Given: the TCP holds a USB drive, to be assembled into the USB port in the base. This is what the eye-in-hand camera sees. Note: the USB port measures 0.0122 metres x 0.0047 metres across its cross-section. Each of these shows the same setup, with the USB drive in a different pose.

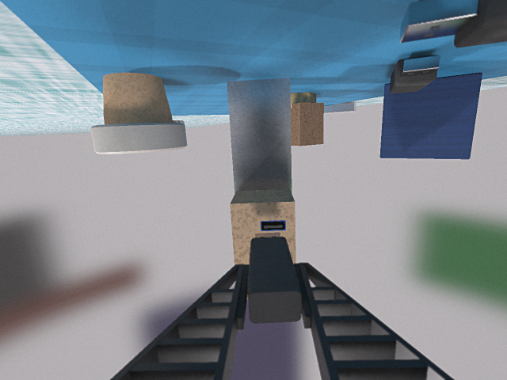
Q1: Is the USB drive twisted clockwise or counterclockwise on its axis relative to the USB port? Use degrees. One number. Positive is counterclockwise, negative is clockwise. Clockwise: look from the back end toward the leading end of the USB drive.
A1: 0.0
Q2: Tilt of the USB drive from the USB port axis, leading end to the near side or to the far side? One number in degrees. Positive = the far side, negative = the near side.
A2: 2.2
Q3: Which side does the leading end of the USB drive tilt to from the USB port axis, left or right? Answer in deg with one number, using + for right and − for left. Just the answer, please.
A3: -2.1
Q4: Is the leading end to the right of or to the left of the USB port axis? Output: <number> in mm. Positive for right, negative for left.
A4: -3.0
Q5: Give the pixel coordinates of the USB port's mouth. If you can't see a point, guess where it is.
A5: [273, 225]

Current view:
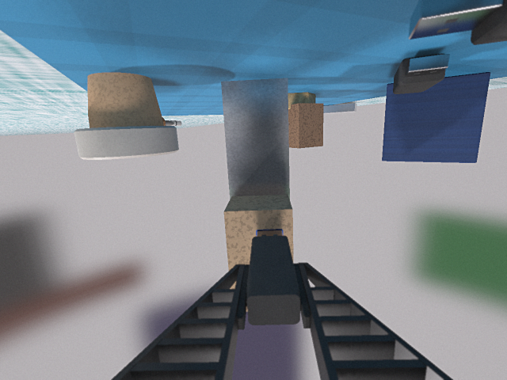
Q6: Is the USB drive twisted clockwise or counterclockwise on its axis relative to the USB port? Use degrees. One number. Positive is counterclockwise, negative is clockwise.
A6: 0.0
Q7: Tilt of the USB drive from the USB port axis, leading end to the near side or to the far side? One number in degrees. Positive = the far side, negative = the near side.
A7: 0.2
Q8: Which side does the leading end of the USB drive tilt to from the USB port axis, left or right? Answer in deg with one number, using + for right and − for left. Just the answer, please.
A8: -0.6
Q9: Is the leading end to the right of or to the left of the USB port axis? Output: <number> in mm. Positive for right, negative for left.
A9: 0.0
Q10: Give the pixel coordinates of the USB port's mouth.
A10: [269, 234]
